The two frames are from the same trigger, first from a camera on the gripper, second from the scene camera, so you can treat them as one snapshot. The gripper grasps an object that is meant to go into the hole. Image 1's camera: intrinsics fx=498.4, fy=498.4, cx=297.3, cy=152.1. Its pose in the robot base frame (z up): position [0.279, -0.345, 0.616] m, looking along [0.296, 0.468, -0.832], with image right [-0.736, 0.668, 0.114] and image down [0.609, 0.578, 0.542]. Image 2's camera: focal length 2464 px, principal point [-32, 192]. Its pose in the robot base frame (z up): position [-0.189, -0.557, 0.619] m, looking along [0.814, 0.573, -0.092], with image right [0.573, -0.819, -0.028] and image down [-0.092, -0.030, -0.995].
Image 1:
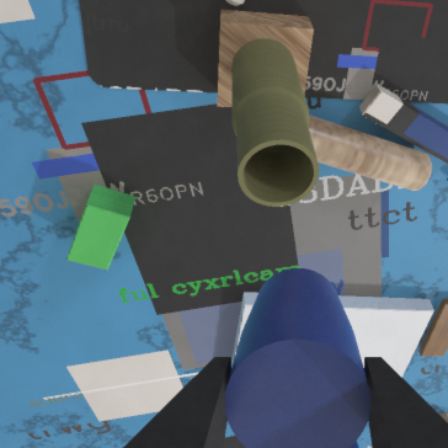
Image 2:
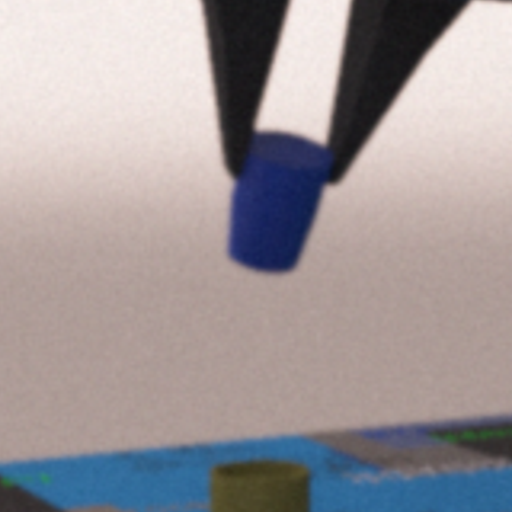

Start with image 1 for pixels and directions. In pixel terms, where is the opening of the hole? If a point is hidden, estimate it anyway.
[278, 174]

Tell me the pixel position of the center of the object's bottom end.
[297, 306]

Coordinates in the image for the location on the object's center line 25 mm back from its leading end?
[297, 388]

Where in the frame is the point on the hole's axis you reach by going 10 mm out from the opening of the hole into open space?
[281, 195]

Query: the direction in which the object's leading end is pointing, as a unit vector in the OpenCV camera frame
[0.00, -0.22, 0.98]

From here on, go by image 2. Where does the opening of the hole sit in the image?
[259, 469]

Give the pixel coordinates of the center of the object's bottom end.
[262, 257]

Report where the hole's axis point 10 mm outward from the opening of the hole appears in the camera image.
[258, 429]

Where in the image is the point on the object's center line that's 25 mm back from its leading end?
[283, 162]

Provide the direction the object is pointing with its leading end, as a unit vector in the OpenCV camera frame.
[-0.16, 0.90, 0.40]

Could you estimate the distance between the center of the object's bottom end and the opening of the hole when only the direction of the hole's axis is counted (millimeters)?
52.3 mm

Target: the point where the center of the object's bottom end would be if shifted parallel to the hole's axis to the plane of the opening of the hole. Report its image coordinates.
[265, 472]

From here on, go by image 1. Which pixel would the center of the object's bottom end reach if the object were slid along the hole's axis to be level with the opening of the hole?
[277, 164]

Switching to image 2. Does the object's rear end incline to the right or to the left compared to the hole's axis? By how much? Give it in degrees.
right, 12°

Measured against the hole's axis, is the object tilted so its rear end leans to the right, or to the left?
right

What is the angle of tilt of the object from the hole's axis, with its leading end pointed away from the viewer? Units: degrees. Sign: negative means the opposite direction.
17

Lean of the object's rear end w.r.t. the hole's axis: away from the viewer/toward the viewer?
toward

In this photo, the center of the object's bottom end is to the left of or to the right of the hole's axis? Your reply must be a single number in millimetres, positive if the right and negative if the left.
1.5

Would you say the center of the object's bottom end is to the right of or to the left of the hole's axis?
right

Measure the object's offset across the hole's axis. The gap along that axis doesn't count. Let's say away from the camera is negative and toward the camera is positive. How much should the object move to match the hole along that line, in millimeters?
-3.4 mm
